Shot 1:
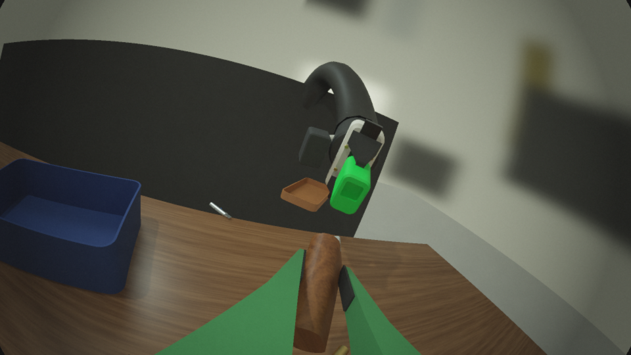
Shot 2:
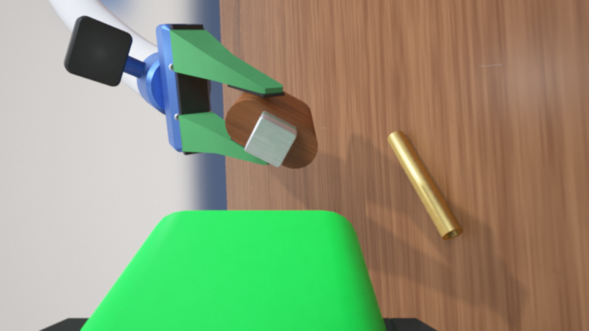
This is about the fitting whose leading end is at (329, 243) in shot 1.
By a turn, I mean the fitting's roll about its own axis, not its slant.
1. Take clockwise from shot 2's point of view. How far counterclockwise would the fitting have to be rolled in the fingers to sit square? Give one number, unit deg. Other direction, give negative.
28.0
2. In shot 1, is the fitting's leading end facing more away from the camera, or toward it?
away
